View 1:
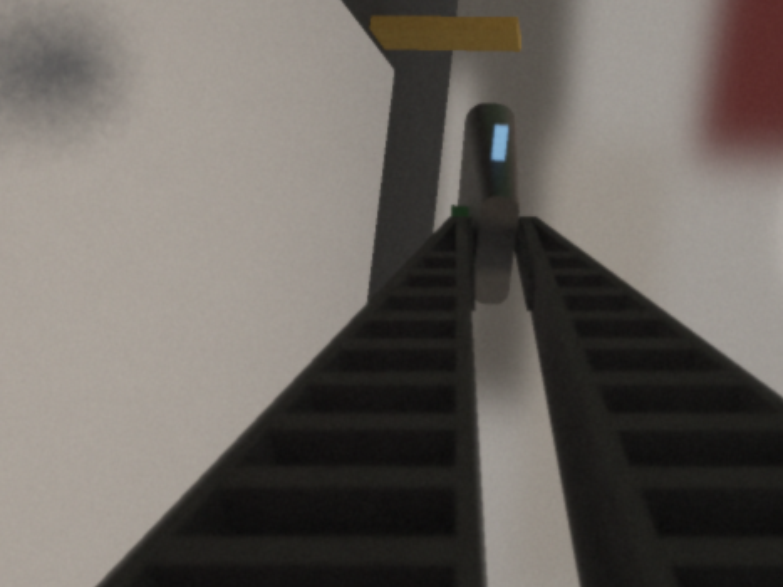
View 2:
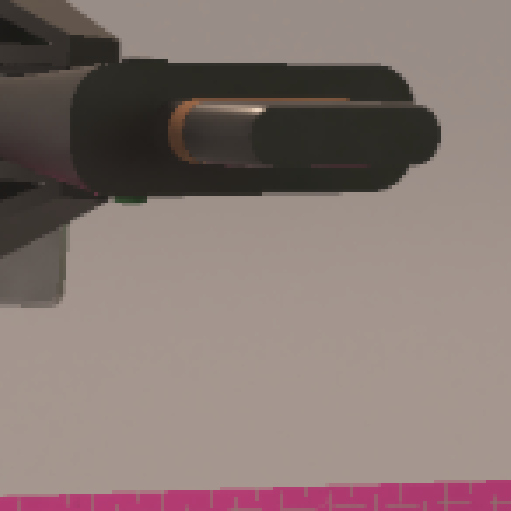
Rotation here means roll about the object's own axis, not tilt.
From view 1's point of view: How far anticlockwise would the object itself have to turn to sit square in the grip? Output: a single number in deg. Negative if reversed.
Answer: +5
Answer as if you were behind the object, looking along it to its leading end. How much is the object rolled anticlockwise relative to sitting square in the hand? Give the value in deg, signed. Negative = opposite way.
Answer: -5
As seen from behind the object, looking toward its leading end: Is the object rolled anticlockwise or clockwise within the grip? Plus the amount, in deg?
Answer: 5° clockwise
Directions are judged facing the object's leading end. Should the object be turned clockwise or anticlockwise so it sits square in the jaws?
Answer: clockwise
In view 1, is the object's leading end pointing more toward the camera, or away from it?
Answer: away
